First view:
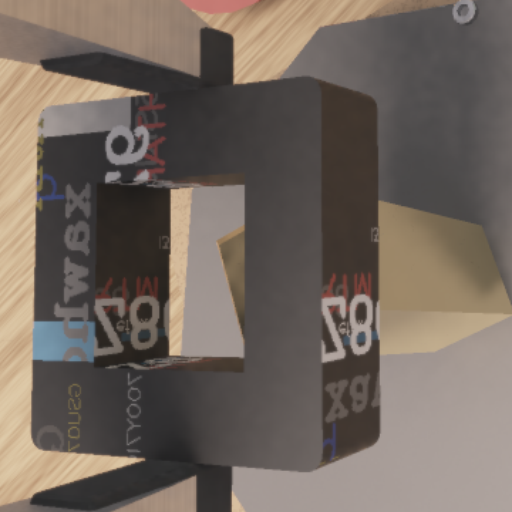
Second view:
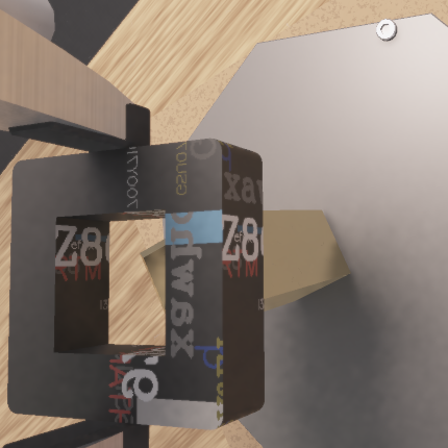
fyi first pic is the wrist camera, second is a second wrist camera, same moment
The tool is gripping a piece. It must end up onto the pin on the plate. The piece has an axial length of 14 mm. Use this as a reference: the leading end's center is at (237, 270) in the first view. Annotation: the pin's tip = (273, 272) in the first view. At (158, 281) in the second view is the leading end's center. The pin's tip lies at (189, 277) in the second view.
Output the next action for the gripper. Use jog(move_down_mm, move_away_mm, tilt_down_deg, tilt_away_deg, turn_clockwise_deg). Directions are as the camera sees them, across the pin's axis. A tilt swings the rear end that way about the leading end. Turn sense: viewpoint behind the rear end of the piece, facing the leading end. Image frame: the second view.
jog(0.4, -1.0, 5, -2, -23)
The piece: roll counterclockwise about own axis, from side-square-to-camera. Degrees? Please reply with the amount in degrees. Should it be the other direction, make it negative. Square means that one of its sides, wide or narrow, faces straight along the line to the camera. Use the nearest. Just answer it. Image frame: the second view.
-1
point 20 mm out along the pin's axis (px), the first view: (180, 264)
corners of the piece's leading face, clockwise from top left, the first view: (114, 120), (378, 92), (381, 448), (110, 429)
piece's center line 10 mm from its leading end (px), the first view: (189, 272)
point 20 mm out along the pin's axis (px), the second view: (128, 288)
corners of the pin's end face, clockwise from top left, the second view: (143, 257), (205, 222), (238, 298), (174, 331)
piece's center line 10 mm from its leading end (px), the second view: (124, 282)
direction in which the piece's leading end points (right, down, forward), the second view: [0.35, 0.06, 0.93]
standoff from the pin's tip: 10 mm
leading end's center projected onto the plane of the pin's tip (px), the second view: (185, 276)
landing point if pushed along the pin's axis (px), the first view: (278, 274)
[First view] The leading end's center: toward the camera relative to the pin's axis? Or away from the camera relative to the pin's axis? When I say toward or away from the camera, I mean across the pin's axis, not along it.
toward
